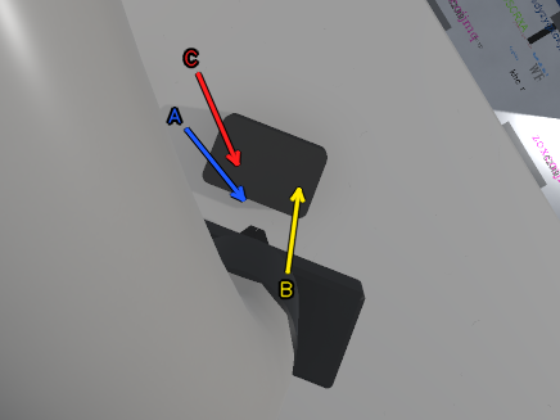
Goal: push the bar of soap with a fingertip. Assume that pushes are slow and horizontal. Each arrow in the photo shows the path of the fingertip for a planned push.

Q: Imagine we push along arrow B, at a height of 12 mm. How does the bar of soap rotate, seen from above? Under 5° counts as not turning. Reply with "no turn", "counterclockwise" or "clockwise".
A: counterclockwise
